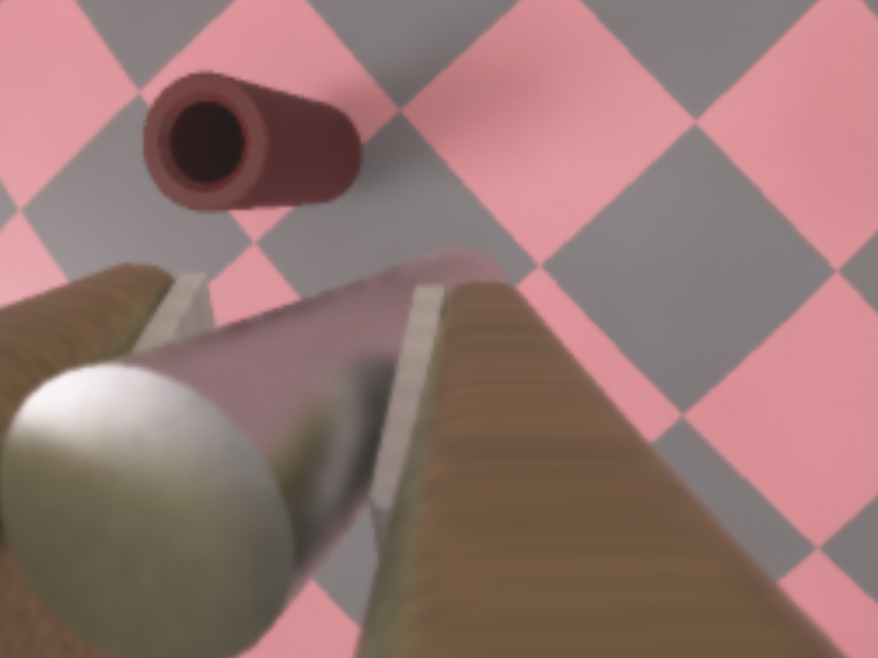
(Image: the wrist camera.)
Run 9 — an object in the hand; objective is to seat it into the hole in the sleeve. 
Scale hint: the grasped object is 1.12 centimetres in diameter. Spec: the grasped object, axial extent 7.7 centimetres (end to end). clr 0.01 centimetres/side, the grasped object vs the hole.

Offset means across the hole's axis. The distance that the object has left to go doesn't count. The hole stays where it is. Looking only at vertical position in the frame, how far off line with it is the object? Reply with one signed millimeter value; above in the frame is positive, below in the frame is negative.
-22.1 mm
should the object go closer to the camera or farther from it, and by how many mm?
farther from the camera, 35.8 mm
